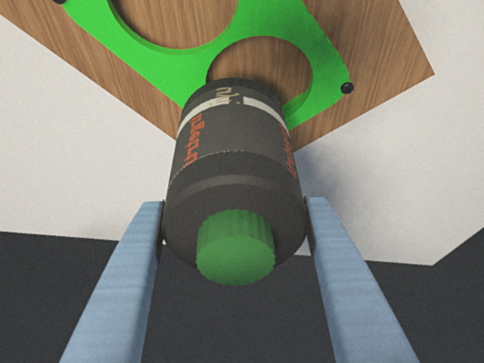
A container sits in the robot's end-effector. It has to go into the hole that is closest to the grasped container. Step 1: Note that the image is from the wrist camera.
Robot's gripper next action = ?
Swing the container's tail end 11 deg away from the viewer, pivoting on its leading end. Shift the container 15.2 mm to the right and 12.7 mm toward the viewer. Then push it straight in.

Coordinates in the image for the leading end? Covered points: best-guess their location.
(232, 124)

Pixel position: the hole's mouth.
(259, 85)

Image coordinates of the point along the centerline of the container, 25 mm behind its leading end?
(233, 152)

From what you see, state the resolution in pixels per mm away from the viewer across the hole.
1.6

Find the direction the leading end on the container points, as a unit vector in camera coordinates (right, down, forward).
[-0.03, -0.64, 0.76]

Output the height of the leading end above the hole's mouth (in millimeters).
13.8 mm

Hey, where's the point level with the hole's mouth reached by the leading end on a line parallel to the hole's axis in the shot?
(232, 107)
